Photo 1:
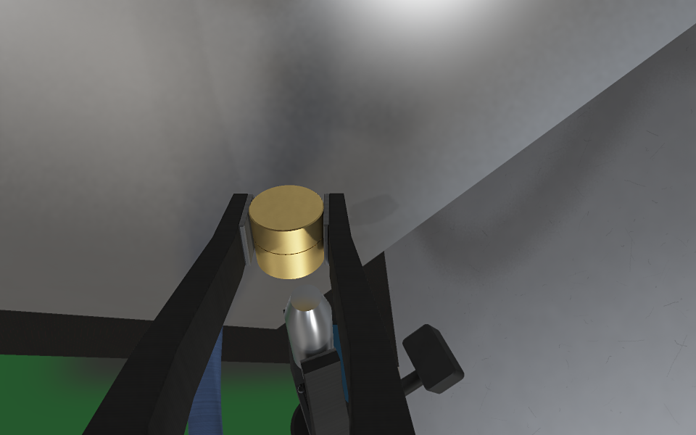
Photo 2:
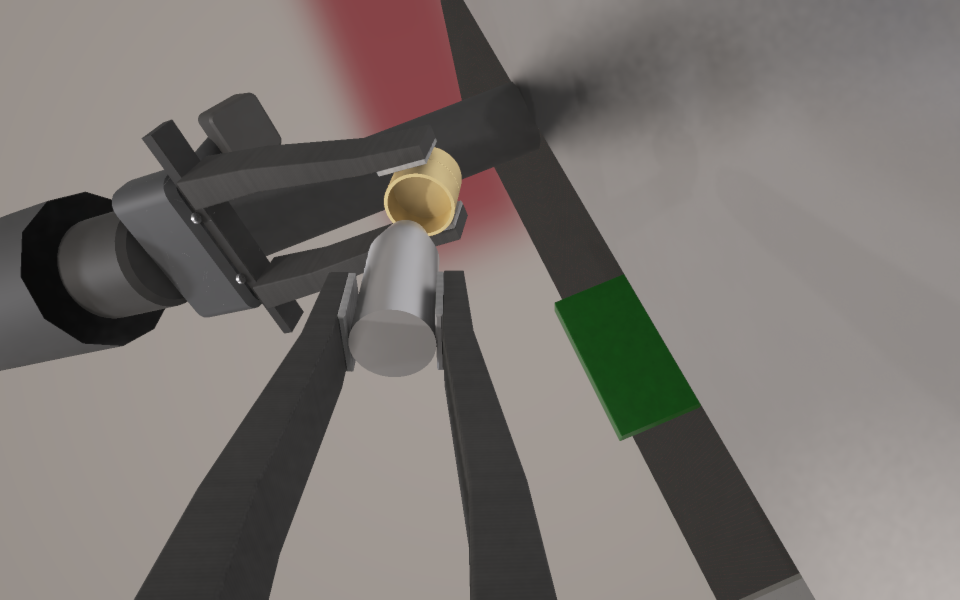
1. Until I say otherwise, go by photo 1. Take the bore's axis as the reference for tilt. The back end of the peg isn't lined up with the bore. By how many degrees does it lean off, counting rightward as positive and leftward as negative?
+2°

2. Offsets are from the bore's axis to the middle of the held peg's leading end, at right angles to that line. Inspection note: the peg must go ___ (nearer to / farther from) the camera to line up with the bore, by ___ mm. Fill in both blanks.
Nearer to, 2.2 mm

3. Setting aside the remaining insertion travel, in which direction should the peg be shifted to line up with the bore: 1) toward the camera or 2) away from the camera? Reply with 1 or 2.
1

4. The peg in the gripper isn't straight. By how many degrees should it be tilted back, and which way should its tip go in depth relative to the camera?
8°, tip away from the camera

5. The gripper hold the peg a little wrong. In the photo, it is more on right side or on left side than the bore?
Right side
